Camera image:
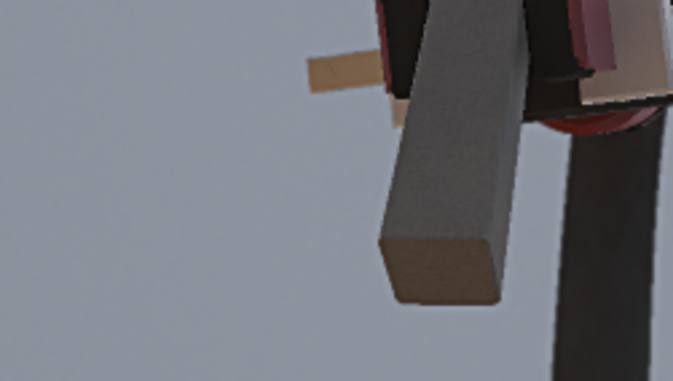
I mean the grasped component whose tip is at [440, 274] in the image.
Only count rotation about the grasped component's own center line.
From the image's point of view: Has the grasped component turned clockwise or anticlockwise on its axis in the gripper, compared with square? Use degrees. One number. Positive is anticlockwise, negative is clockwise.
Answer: -9

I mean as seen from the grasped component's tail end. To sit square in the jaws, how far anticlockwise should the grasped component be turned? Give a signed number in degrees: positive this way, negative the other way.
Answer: -9
